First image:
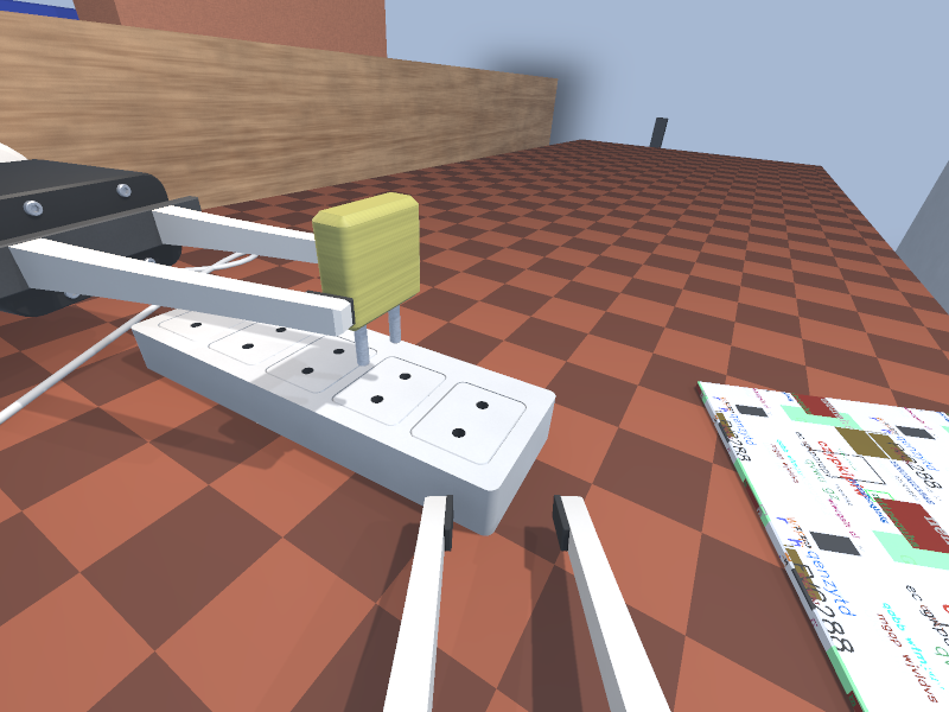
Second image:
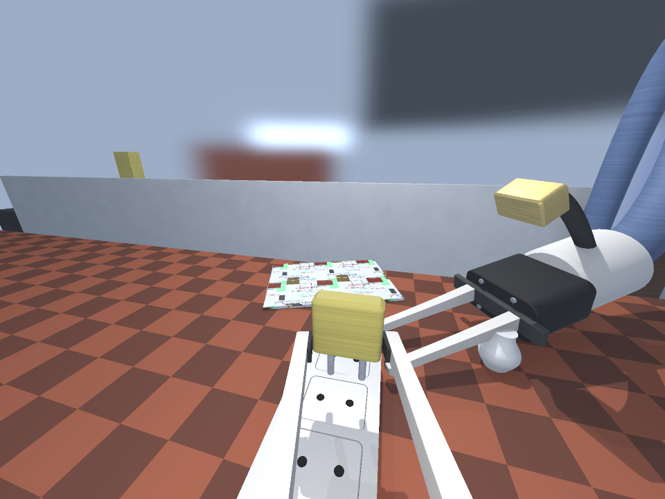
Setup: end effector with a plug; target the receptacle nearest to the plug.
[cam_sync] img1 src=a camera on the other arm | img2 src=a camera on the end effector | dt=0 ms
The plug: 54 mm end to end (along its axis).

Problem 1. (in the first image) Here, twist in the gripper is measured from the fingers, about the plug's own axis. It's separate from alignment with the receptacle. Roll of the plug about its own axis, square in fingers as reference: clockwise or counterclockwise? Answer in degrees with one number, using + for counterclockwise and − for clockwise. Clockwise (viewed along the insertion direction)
-12

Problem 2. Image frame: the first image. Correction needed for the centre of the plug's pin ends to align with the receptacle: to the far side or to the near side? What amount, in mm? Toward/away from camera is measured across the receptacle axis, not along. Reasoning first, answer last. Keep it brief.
The first image: tip at [380, 352], receptacle at [391, 387]
The second image: tip at [346, 375], receptacle at [334, 400]
Let g be the gap along the axis, d the offset away from the first image's camera, and s the offset to the right in the first image
s ≈ -3.6 mm
In the first image it looks 13.5 mm out along the axis: 0.81 g + 0.59 d + 0.01 s = 13.5
In the second image it looks 6.6 mm across the axis (right is positive): -0.88 d - 0.48 s = 6.6
Solving: g = 20.7 mm, d = -5.5 mm
Final answer: 5.5 mm to the far side

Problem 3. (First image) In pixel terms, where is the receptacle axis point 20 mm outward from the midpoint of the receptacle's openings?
[389, 345]

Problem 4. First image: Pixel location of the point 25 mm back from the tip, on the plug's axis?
[375, 290]

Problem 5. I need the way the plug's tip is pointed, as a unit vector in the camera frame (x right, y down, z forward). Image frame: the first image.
[-0.05, 0.85, 0.53]

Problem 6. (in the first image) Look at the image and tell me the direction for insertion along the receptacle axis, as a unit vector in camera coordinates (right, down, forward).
[-0.06, 0.85, 0.53]

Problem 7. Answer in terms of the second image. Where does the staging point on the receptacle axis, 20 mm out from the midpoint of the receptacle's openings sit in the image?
[335, 375]

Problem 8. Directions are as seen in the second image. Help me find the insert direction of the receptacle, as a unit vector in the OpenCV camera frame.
[0.00, 0.94, 0.34]

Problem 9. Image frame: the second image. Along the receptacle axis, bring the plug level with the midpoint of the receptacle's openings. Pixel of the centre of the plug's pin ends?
[345, 401]

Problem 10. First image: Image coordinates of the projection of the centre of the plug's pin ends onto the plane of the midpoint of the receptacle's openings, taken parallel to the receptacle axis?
[383, 396]
